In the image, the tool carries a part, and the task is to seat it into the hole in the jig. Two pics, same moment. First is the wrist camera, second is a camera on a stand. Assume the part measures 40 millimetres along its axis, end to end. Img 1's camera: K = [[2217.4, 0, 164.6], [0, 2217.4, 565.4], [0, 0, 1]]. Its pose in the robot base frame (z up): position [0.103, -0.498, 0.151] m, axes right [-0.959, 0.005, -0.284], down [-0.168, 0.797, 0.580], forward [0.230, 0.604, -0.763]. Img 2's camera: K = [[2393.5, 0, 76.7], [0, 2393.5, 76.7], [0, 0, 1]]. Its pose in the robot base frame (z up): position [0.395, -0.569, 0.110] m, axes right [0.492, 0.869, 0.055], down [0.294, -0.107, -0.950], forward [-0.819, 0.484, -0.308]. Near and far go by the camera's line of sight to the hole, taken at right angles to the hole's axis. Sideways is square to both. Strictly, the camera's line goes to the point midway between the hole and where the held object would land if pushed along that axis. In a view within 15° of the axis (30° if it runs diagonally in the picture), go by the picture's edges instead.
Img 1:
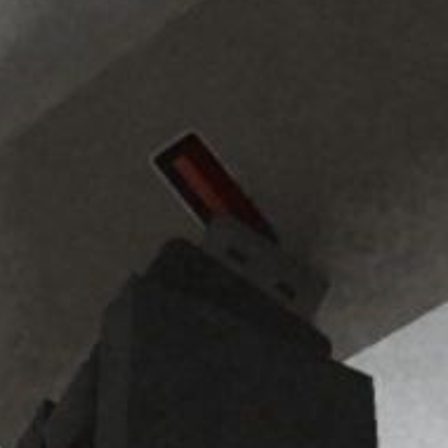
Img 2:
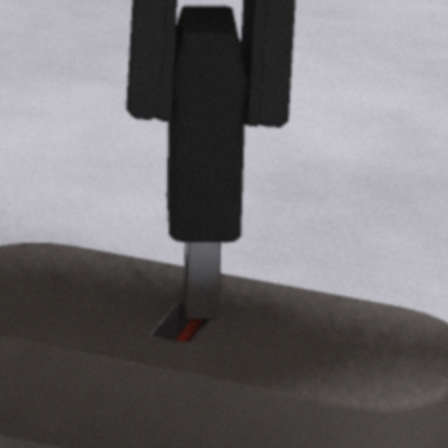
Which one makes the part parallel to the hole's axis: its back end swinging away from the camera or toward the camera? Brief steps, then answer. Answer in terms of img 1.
If it were straight, the part would be seen about 32° from end-on
It's seen about 29° from end-on
Its back end leans 32 - 29 = 3° toward the camera, so its leading end points away from the camera
Final answer: away

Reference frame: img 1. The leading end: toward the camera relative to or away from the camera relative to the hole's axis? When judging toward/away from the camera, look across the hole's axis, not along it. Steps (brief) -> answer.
Img 1: leading end at (263, 262), hole at (216, 199)
Img 2: leading end at (200, 301), hole at (184, 322)
Let g be the gap along the axis, d the offset away from img 1's camera, and s the offset to the right in img 1
s ≈ 6.4 mm
In img 1 it looks 2.6 mm out along the axis: 0.52 g + 0.85 d - 0.03 s = 2.6
In img 2 it looks 3.0 mm out along the axis: 0.92 g + 0.06 d + 0.4 s = 3.0
Solving: g = 0.3 mm, d = 3.1 mm
Final answer: away

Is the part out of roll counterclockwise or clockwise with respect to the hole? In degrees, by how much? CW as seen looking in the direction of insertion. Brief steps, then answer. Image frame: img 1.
Across its leading end, its midline runs from (208, 224) to (319, 301)
Matched to the hole, that would run from (222, 210) to (304, 314)
So it's rolled about 19° counterclockwise
Final answer: 19° counterclockwise

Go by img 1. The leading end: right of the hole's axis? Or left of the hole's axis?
right

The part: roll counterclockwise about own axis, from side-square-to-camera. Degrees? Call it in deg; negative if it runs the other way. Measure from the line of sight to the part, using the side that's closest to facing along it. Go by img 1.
-6
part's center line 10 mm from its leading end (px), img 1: (235, 313)
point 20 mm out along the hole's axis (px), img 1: (151, 311)
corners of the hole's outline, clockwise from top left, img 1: (150, 159), (193, 129), (282, 240), (239, 267)
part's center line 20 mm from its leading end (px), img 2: (204, 164)
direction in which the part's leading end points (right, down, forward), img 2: [-0.01, 0.95, 0.33]
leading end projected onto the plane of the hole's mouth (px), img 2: (200, 303)
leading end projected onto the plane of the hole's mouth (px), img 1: (264, 261)

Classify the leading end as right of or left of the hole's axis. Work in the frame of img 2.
right

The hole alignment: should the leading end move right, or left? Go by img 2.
left

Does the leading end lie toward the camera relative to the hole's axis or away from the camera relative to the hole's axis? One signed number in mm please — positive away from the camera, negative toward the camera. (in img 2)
6.8

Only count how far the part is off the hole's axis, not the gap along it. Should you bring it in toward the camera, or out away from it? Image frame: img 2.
In toward the camera
